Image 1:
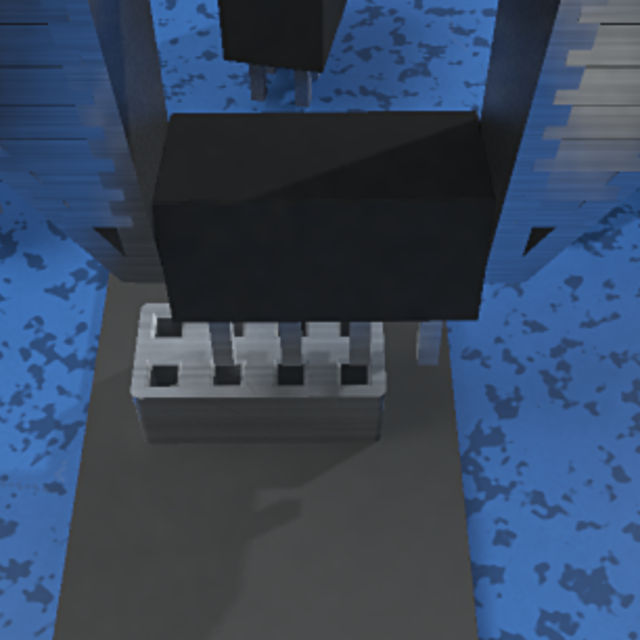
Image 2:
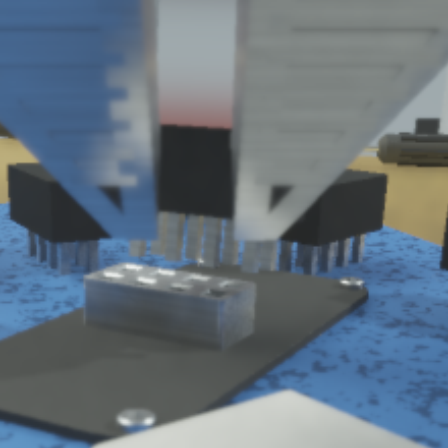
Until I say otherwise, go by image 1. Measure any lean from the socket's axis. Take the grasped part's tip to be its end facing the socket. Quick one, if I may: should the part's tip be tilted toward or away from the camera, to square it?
Away
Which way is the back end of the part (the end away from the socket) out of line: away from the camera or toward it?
Away from the camera
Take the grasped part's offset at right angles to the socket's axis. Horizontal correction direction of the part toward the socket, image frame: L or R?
L
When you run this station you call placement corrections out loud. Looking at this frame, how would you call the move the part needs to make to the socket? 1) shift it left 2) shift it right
1
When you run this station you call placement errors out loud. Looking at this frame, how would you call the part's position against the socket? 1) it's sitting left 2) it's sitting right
2
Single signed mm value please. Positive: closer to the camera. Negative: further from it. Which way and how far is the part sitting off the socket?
3.0
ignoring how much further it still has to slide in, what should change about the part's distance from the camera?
make it farther
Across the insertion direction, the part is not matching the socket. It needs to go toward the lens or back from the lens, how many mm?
Back from the lens, 3.0 mm.
